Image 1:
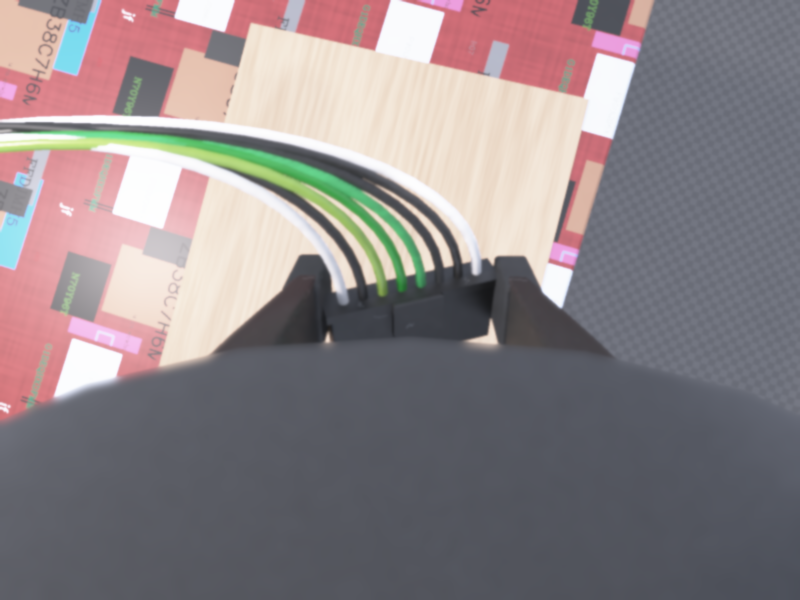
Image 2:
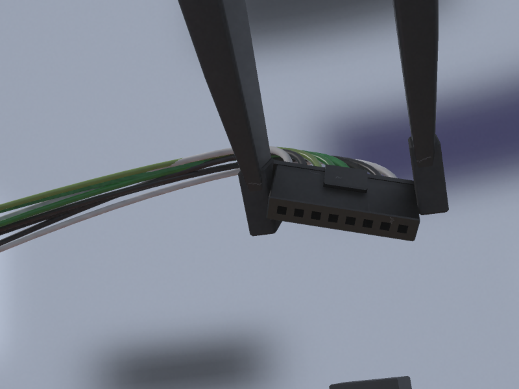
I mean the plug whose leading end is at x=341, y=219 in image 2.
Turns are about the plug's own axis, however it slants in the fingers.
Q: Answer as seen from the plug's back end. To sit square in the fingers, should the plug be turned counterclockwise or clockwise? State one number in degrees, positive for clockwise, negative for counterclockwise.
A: 19.2
